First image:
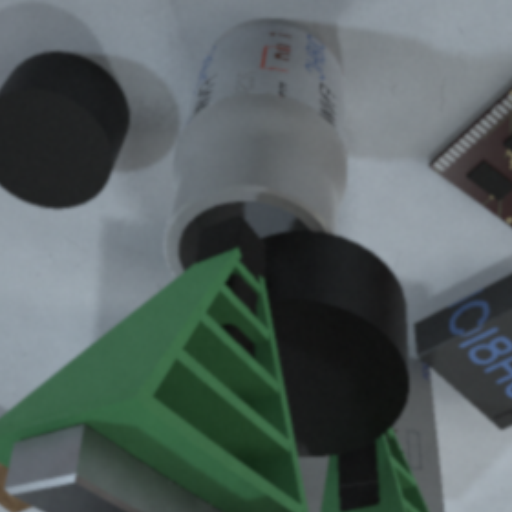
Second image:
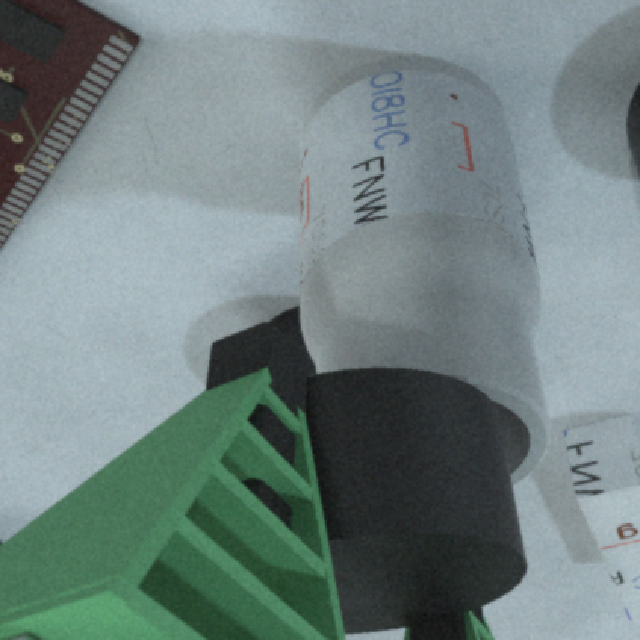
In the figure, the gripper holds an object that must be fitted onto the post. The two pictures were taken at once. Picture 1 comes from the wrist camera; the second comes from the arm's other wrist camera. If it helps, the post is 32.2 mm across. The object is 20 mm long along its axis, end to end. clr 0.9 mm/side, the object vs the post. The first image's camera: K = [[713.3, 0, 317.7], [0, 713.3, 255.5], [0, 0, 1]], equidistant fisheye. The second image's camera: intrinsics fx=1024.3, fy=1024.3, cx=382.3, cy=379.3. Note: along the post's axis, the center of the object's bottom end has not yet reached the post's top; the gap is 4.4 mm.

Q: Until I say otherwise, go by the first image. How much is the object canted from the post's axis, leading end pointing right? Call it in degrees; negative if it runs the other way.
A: 4.2
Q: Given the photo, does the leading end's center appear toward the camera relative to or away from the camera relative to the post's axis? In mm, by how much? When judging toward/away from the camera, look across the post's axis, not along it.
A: 9 mm away
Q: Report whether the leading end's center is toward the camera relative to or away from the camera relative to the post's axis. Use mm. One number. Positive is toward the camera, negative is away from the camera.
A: -9
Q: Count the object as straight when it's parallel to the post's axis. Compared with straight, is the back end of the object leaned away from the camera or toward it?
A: Toward the camera
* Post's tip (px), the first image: (249, 257)
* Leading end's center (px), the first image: (308, 312)
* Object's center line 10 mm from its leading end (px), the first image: (303, 348)
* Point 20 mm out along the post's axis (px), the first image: (239, 341)
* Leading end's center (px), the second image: (355, 439)
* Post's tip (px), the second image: (434, 451)
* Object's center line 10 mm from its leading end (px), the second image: (363, 512)
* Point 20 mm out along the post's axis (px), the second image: (447, 583)
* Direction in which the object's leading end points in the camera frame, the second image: [-0.11, -0.87, 0.48]
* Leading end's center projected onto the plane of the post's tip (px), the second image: (354, 411)
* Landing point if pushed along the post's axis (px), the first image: (309, 296)
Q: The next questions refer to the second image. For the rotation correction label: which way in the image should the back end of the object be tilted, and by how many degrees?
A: Left, 3.0°
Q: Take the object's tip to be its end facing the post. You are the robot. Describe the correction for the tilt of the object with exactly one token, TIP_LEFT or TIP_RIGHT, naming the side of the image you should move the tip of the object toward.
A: TIP_RIGHT
